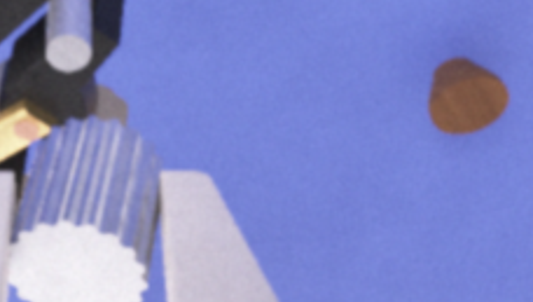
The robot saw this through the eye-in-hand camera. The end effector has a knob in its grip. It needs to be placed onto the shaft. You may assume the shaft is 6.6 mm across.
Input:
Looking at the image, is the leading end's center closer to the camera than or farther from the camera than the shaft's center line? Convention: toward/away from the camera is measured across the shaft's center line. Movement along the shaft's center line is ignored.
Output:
farther

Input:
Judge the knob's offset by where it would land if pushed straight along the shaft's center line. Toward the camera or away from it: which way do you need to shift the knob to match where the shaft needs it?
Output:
Toward

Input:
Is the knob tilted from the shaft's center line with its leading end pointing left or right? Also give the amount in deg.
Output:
right, 10°

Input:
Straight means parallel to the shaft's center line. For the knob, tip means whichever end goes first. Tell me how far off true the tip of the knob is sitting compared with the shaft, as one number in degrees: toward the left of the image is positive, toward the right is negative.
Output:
-10°
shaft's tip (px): (68, 53)
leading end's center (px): (99, 167)
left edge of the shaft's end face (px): (46, 53)
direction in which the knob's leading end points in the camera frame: [0.21, -0.65, 0.73]
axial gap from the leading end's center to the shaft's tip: 20.8 mm
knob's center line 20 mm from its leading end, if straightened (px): (101, 275)
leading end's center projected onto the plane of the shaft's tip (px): (98, 75)
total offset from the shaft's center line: 6.1 mm
